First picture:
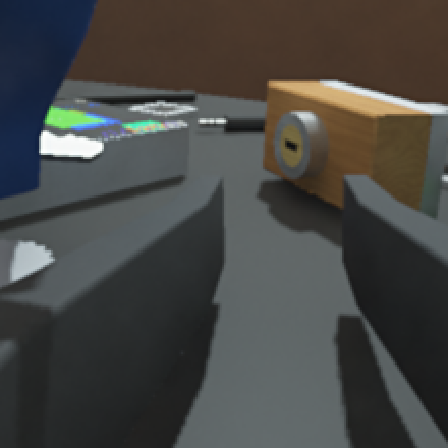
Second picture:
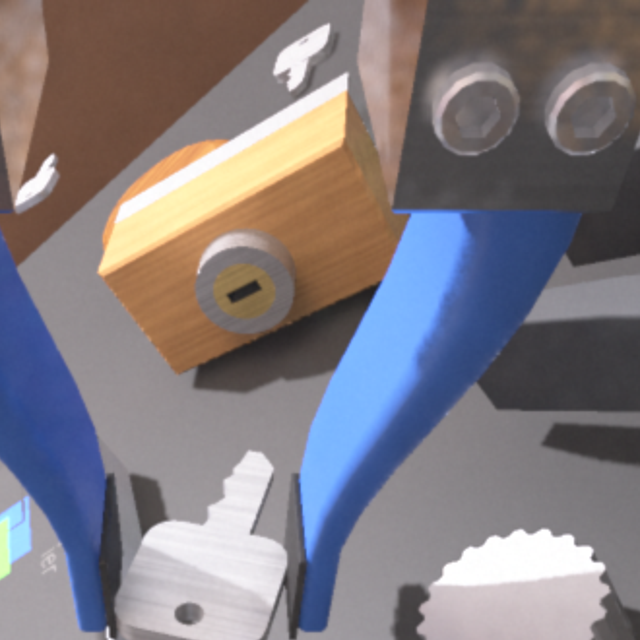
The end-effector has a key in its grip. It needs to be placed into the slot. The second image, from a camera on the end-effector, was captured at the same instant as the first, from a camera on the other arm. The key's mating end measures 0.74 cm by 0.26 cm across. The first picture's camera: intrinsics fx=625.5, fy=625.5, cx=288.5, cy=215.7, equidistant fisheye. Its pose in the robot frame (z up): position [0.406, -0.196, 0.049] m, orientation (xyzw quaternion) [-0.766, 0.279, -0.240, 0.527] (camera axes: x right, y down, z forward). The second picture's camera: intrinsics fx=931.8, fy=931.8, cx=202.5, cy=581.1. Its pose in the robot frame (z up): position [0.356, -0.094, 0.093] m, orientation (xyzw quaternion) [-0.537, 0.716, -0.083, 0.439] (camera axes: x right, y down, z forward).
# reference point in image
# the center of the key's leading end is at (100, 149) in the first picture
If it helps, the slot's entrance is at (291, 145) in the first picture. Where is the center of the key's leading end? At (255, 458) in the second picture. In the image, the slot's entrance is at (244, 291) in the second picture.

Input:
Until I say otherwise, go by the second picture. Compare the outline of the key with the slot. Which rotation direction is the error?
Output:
Clockwise
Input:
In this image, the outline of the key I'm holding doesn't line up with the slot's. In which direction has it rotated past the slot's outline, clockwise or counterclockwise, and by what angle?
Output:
Clockwise, 31.5°.
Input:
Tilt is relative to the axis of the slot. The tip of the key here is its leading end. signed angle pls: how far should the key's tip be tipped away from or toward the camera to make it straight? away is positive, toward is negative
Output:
-1.9°
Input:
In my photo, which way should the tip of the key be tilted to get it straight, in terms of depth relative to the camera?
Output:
Toward the camera
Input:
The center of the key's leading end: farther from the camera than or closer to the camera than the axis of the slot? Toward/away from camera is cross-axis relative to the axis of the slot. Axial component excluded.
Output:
closer
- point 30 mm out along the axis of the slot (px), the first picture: (205, 151)
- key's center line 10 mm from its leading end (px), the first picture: (61, 147)
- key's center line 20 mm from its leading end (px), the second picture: (220, 544)
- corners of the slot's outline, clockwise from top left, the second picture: (225, 294), (256, 279), (262, 289), (232, 304)
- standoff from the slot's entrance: 65.6 mm
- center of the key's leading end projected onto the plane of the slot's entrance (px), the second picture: (283, 240)
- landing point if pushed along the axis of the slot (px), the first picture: (316, 134)
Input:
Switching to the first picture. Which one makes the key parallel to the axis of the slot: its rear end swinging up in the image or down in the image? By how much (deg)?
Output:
8.7° down
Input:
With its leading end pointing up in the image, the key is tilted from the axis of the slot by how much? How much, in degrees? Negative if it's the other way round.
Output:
-8.7
